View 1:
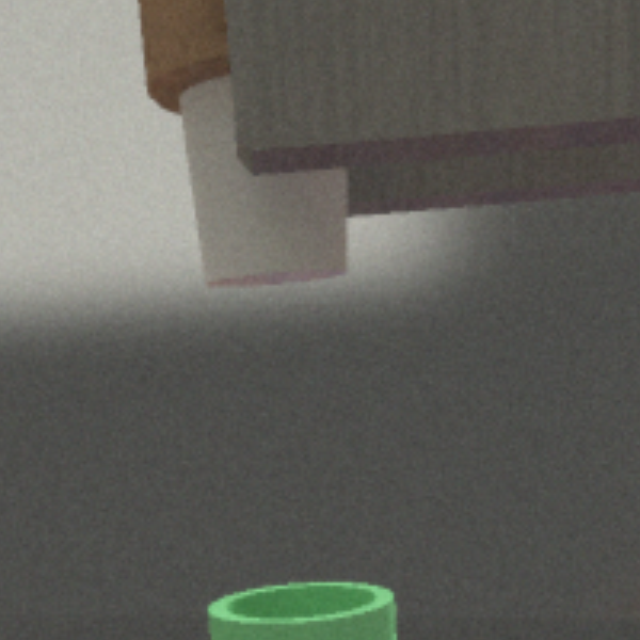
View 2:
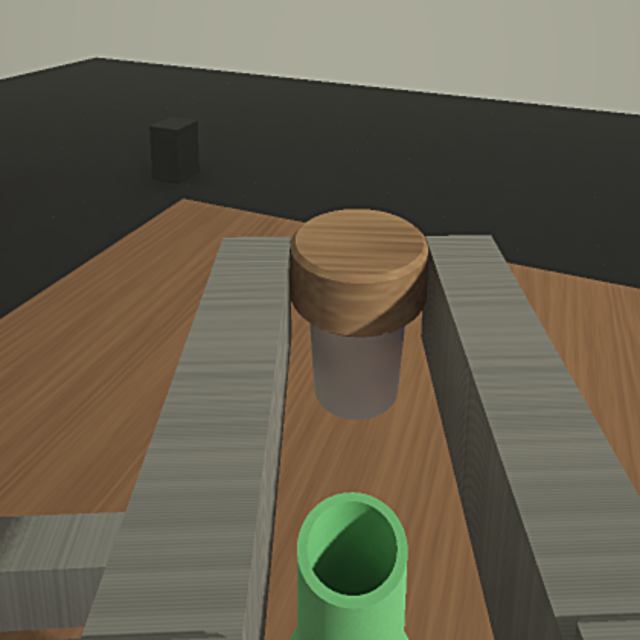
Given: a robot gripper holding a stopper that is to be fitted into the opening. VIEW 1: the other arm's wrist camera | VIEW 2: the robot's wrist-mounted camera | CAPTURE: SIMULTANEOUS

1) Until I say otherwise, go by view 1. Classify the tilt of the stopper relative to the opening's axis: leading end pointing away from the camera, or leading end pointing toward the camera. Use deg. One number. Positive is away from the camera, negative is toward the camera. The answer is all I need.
+0.1
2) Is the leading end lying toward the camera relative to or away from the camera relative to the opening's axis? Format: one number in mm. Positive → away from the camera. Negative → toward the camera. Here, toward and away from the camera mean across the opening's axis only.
0.0
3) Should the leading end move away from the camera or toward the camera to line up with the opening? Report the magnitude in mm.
0.0 mm
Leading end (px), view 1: [276, 278]
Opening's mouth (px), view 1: [300, 601]
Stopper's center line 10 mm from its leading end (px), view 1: [269, 190]
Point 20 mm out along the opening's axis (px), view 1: [289, 445]
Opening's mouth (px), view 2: [352, 544]
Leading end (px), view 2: [356, 385]
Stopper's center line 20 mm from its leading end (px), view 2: [358, 297]
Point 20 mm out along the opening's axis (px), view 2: [354, 467]
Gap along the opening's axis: 40.0 mm
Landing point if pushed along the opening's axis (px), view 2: [352, 544]
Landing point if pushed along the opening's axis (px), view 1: [300, 601]
